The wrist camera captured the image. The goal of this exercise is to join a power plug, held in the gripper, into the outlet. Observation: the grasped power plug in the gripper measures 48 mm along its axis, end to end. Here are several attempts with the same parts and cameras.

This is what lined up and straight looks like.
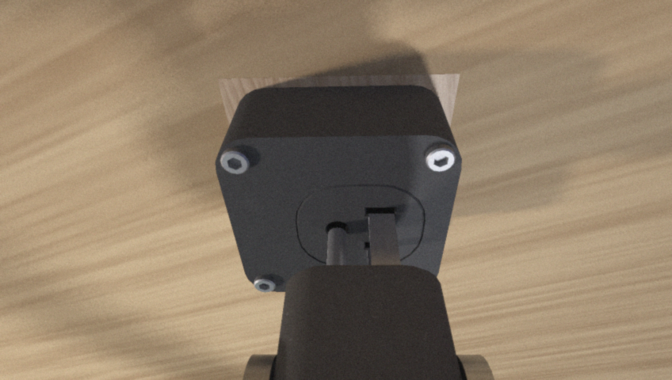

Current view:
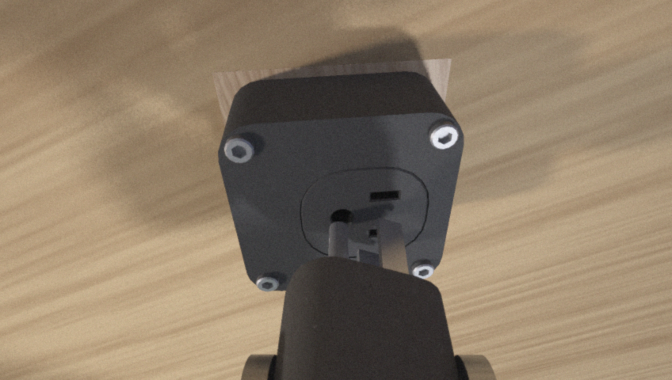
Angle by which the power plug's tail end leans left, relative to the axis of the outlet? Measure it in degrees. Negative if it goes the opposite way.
6
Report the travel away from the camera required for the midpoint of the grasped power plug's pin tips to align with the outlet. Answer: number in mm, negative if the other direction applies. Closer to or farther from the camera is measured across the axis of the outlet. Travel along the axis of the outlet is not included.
-2.8
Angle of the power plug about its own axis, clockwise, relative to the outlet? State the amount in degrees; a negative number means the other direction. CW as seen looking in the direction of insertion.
22
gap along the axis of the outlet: 2.7 mm

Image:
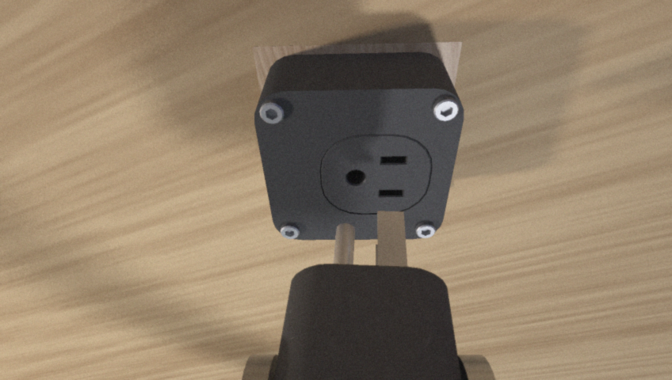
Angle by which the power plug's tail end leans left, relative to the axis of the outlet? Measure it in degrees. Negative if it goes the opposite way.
3
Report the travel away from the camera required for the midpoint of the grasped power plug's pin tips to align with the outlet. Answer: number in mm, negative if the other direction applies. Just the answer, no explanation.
1.7
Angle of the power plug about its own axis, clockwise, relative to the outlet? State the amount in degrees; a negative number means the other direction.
0
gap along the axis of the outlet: 22.6 mm

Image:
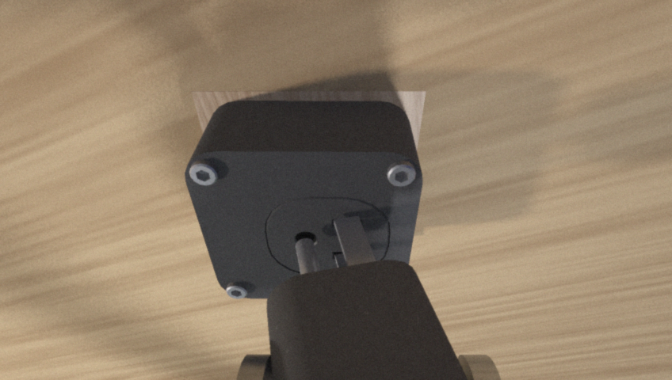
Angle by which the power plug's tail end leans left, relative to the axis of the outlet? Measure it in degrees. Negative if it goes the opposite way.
-13
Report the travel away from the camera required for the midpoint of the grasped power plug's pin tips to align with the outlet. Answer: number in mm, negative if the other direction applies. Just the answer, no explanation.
2.4
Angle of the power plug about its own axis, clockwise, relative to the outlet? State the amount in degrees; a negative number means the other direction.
0
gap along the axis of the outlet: 2.3 mm

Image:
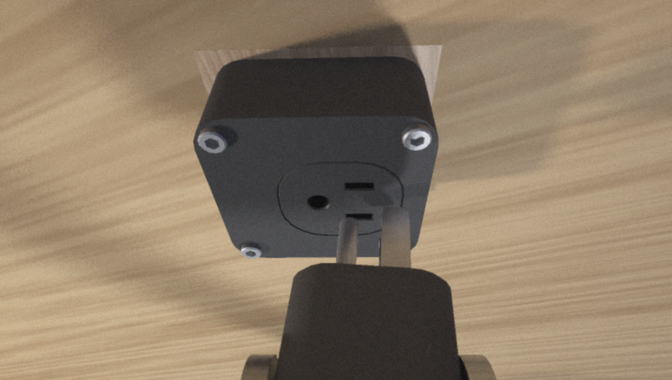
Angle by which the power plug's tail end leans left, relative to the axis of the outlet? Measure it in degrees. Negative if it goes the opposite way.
5
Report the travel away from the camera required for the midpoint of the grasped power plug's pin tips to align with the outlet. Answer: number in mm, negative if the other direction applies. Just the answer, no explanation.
0.8
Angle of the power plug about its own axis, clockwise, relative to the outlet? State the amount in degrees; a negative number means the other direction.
0
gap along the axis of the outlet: 7.7 mm

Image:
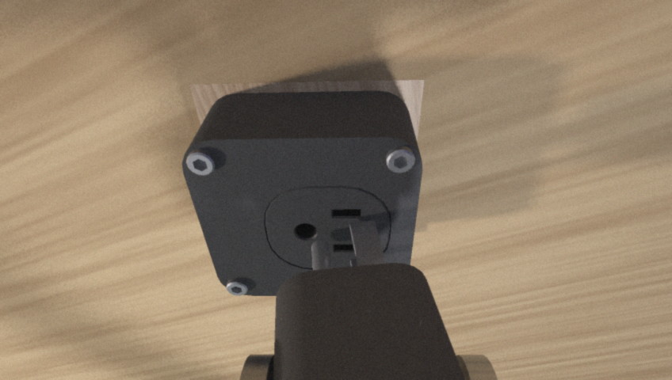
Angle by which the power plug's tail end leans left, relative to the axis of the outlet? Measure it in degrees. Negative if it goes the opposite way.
-7
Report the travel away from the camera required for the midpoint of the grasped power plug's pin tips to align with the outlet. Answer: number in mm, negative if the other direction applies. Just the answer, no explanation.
-2.2
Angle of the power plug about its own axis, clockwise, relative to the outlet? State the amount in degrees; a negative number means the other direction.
0
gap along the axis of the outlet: 1.9 mm

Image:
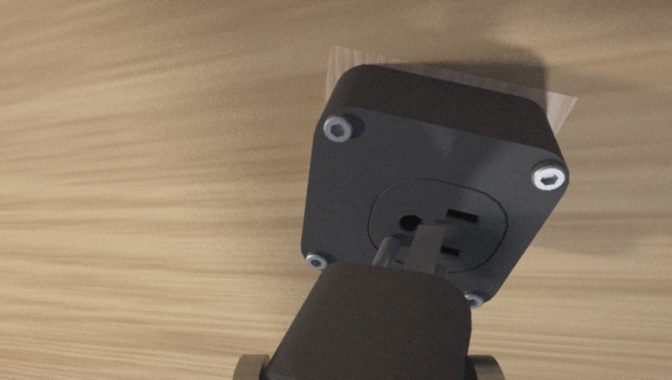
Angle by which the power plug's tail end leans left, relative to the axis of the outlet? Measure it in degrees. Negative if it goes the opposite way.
11
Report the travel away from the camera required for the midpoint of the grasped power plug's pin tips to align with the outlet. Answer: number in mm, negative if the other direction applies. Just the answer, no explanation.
-3.6
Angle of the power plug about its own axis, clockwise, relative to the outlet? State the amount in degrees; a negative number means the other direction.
-21
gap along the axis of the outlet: 2.2 mm

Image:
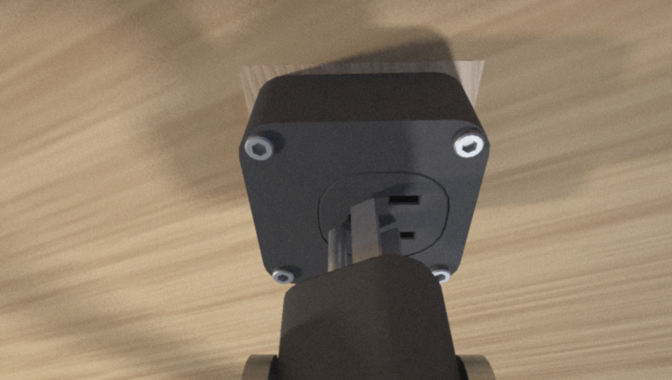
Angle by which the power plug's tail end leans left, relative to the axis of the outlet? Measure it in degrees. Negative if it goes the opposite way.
-1
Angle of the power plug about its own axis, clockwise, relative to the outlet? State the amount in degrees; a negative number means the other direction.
-29
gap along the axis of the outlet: 2.1 mm
